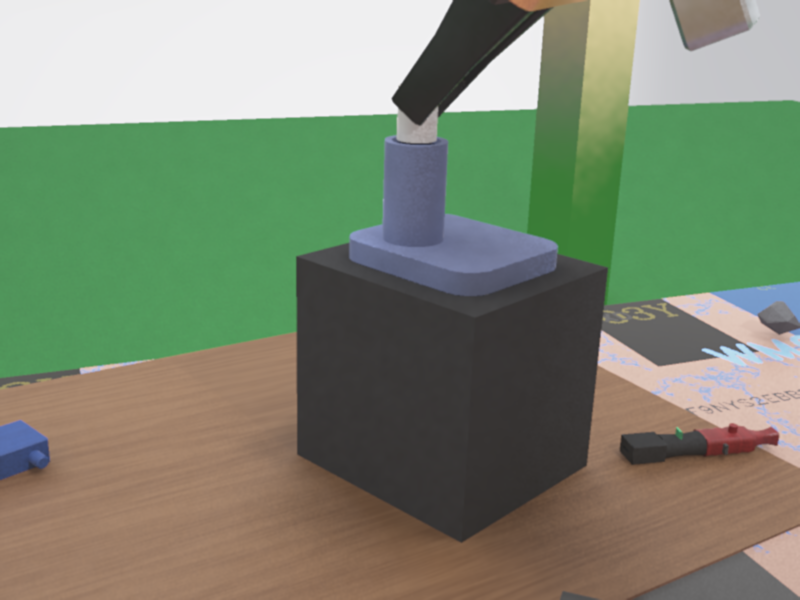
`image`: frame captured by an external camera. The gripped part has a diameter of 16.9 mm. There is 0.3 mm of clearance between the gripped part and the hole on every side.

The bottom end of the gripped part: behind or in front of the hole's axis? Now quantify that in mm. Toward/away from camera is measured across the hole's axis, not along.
Can't tell exactly from this view: somewhere between 5 mm in front and 6 mm behind. A closer look or another angle would help.
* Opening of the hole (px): (416, 140)
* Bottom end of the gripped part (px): (416, 139)
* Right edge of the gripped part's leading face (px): (436, 140)
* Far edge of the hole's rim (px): (416, 136)
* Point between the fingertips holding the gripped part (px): (414, 109)
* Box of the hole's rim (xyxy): [396, 136, 437, 144]
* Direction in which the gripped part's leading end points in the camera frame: [-0.03, 0.94, 0.34]
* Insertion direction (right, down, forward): [-0.03, 0.94, 0.34]

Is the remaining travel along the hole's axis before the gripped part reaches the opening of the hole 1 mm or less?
Yes
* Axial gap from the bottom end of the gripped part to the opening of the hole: 0 mm
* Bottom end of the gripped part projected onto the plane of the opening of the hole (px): (416, 140)
